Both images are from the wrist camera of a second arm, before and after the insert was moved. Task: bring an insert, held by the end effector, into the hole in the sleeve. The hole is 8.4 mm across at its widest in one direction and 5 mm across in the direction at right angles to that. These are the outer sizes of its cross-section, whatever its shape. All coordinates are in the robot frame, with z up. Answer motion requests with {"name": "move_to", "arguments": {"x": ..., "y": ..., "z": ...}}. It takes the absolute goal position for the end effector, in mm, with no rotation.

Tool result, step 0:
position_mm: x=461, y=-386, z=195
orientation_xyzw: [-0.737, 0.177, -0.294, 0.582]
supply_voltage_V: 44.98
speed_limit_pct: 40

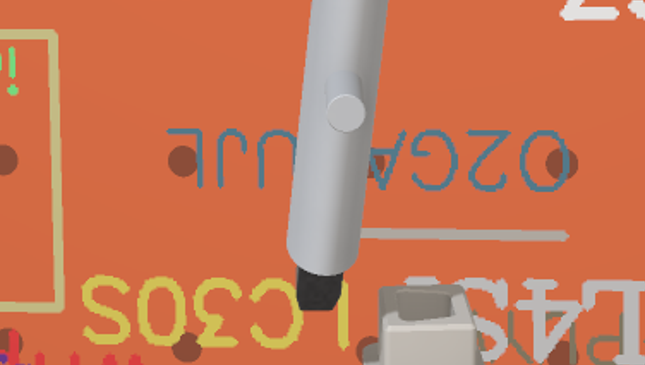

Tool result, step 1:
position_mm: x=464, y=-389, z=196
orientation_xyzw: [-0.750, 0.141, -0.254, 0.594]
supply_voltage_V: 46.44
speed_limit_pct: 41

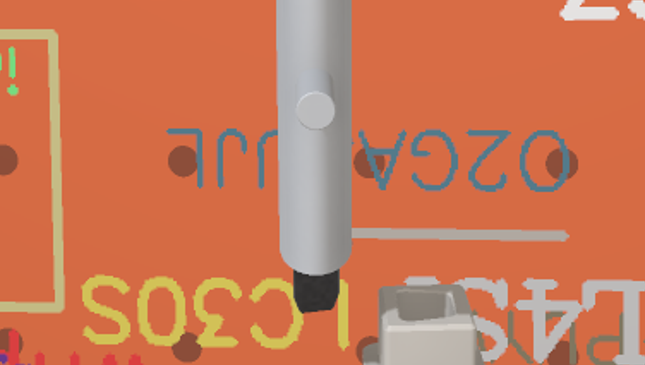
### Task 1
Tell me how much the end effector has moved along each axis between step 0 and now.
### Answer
x=3, y=-3, z=1
